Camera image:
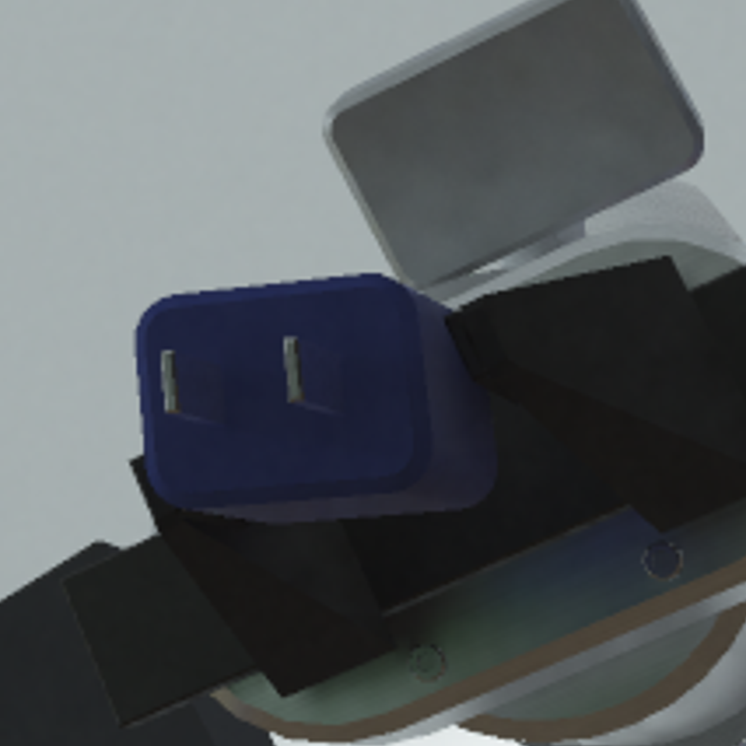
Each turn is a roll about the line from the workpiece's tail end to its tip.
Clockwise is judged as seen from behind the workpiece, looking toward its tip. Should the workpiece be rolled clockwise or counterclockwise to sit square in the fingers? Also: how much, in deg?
clockwise, 19°

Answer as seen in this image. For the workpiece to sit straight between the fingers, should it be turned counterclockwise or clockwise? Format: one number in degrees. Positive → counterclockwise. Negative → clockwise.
+19

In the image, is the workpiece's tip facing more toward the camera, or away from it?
toward

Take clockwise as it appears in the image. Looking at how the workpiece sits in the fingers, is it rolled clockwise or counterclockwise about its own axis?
clockwise

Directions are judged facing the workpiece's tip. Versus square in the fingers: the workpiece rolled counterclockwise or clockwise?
clockwise
